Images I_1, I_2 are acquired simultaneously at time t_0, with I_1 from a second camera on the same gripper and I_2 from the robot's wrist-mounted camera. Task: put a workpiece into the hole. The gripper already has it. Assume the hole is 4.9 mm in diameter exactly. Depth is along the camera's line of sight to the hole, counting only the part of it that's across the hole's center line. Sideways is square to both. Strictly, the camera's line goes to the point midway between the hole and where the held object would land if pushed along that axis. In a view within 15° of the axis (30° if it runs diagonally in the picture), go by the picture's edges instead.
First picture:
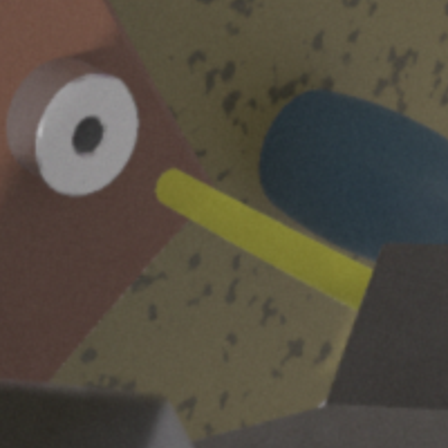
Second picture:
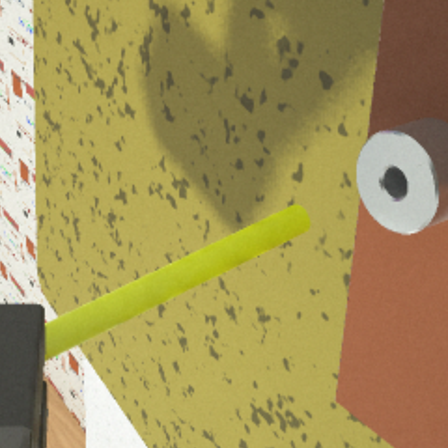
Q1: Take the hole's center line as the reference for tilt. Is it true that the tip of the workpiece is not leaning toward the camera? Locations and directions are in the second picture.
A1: No
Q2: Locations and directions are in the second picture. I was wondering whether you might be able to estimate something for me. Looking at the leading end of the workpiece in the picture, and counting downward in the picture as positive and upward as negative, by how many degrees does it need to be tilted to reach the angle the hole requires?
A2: +5°
